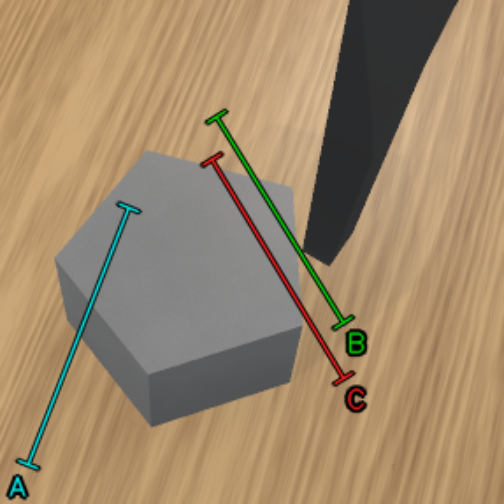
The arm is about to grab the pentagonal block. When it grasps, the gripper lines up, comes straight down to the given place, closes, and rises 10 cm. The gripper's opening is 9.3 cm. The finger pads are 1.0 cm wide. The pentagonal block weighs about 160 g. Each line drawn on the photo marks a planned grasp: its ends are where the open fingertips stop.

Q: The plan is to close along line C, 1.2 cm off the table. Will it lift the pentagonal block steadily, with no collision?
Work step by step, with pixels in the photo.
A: Open fingertips: (212, 159) and (343, 378)
Way in: clear.
The fingers overlap it by 3.2 cm from their tips.
They meet a corner or a slope.
That's too steep for friction to hold.
Answer: No
